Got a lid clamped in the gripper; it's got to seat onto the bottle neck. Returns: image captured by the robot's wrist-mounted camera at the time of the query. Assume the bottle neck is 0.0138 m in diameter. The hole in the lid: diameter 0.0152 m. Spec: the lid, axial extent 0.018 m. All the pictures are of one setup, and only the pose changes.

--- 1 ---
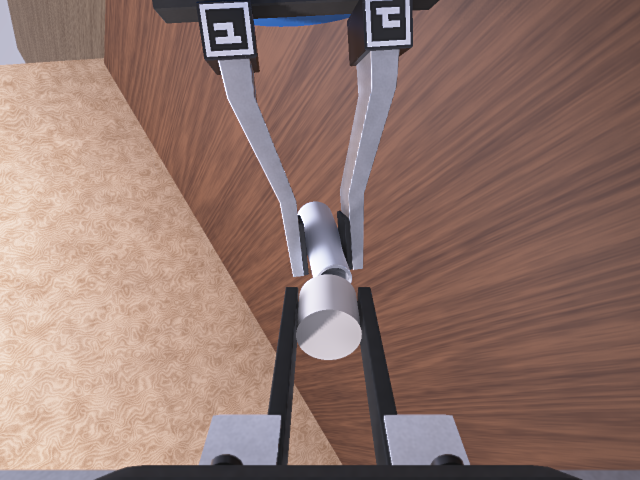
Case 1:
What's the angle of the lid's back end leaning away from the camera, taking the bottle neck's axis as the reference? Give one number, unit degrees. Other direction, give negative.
-4
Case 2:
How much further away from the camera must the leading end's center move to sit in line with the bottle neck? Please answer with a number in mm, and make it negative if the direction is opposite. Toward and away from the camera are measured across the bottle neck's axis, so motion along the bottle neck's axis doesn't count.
0.9
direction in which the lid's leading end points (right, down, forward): [0.00, -0.46, 0.89]
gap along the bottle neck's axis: 9.5 mm

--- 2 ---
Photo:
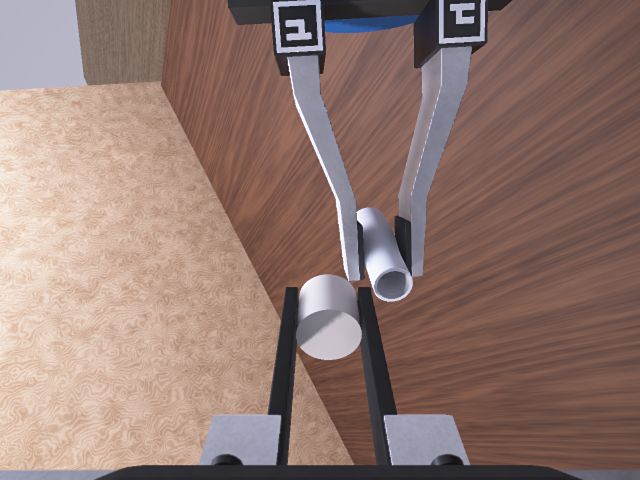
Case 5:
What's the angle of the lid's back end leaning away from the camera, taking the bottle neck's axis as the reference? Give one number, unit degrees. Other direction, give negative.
1
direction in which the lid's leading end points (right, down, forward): [0.00, -0.46, 0.89]
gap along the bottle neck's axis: 1.7 mm

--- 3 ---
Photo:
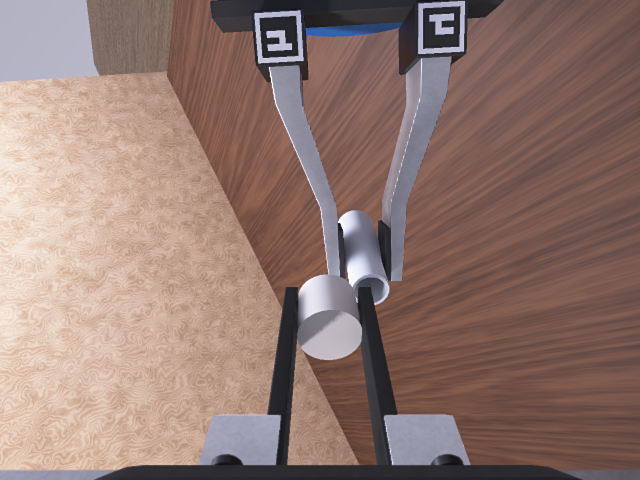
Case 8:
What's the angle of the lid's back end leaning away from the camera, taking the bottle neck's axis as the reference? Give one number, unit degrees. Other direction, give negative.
0
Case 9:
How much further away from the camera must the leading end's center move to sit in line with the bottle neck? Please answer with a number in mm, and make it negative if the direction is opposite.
3.3
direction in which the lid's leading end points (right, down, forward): [-0.04, -0.47, 0.88]
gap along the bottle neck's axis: 5.0 mm

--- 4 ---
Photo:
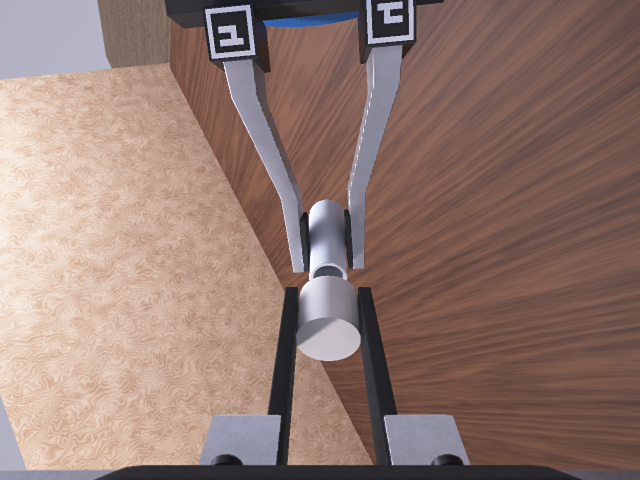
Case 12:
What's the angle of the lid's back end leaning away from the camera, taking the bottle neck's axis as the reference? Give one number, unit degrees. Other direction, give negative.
5
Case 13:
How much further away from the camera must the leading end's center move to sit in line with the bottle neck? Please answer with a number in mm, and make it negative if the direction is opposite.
0.0
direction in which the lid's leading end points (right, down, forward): [0.03, -0.57, 0.82]
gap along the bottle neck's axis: 10.7 mm

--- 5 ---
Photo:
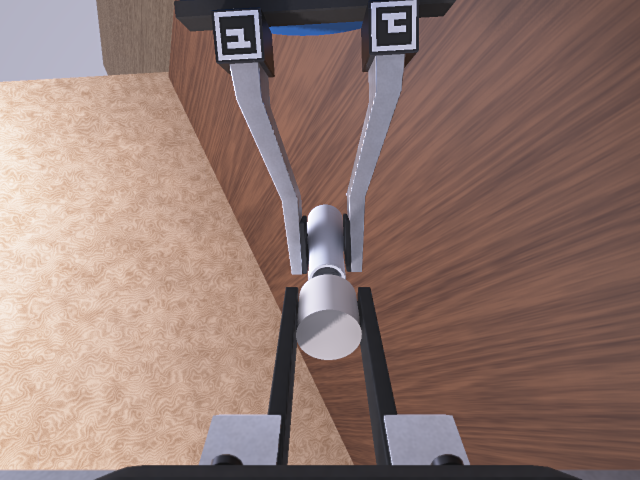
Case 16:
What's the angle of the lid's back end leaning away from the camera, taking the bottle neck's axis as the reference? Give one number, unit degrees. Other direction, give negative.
0
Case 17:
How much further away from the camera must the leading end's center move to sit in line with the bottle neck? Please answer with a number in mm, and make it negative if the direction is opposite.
0.0
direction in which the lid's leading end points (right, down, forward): [0.00, -0.46, 0.89]
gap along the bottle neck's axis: 10.8 mm
